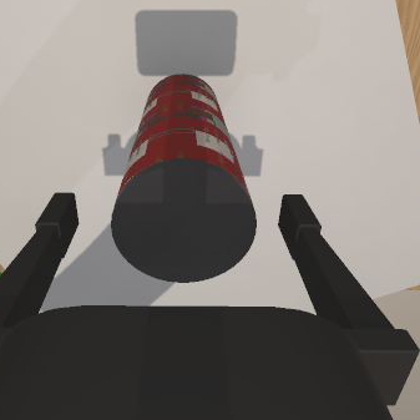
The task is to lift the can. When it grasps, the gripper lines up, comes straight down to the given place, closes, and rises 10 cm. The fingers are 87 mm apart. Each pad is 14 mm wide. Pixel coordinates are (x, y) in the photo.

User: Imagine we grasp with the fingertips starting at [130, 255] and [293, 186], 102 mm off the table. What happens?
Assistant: It slips out as the fingers close.
